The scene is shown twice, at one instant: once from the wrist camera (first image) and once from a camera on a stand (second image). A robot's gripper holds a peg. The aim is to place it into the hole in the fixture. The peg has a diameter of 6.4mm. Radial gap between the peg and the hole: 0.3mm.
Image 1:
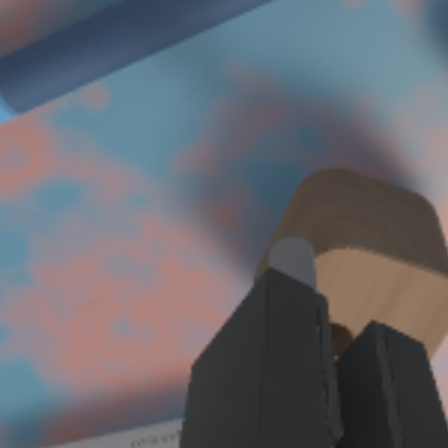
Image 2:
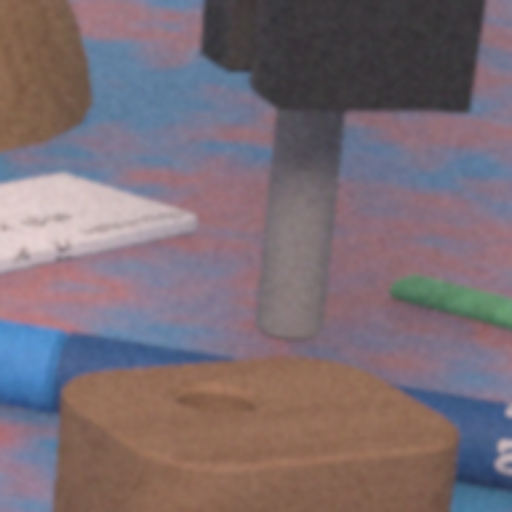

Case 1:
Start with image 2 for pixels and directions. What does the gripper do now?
Shift the peg 5.9 mm to the left and 18.2 mm nearer to the camera. Then slide it straight in.

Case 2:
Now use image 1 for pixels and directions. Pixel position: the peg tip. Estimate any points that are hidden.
(292, 253)

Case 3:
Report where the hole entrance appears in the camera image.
(330, 342)

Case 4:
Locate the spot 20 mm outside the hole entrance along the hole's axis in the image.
(341, 437)

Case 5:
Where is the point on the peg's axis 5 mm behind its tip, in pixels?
(293, 273)

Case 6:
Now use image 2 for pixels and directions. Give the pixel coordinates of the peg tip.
(288, 331)

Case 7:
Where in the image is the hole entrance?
(216, 397)

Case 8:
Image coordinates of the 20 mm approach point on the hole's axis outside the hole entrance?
(237, 179)

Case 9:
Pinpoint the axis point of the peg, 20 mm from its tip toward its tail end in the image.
(309, 125)

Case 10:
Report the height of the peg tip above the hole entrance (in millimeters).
1.2 mm

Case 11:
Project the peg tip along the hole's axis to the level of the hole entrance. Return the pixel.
(287, 344)

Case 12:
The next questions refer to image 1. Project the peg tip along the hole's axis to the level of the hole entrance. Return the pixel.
(291, 248)

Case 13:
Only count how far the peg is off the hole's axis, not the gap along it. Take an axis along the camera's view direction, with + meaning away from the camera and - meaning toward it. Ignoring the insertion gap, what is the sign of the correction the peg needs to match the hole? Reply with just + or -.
+

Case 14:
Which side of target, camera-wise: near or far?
Near.
